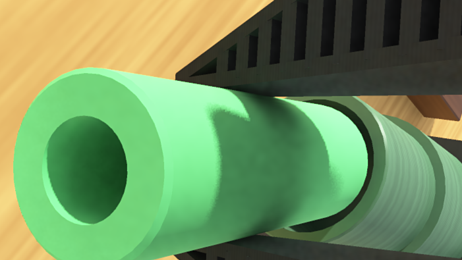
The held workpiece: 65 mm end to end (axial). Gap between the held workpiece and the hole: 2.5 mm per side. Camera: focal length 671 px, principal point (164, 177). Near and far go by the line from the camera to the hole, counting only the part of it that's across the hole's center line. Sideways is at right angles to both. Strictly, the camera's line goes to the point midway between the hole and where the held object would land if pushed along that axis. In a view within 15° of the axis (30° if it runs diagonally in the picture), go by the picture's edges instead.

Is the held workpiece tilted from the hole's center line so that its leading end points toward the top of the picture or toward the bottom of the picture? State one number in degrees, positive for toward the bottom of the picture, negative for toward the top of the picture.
-10
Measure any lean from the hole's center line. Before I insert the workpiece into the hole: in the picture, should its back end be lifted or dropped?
Lifted
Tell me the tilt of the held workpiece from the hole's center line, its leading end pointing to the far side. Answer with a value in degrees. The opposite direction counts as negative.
12
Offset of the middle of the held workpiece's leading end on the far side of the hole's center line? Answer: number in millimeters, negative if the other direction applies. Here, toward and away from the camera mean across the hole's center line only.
-3
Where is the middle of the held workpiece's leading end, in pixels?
(310, 161)
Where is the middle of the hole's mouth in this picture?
(307, 164)
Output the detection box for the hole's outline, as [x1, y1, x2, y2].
[249, 99, 373, 232]
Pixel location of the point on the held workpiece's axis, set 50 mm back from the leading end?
(163, 167)
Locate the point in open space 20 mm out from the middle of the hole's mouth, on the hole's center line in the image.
(252, 138)
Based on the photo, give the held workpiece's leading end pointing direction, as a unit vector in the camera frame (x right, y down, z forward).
[0.54, -0.03, 0.84]
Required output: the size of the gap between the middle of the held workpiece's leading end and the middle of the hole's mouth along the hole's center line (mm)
4 mm
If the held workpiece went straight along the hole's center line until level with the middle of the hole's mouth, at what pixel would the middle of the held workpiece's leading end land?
(319, 166)
